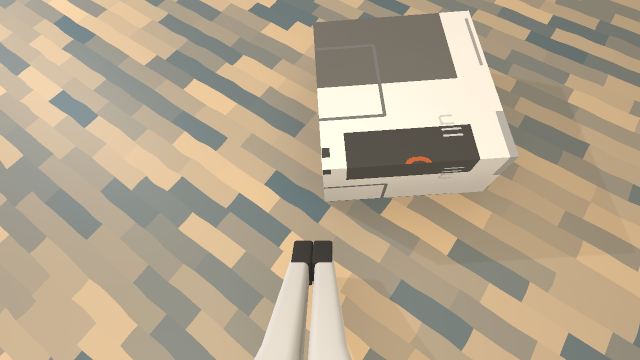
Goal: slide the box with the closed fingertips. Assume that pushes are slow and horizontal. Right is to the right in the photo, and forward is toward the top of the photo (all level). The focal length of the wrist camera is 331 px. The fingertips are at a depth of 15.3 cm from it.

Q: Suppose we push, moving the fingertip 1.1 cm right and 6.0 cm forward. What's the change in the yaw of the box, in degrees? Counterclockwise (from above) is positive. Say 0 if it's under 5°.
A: -18
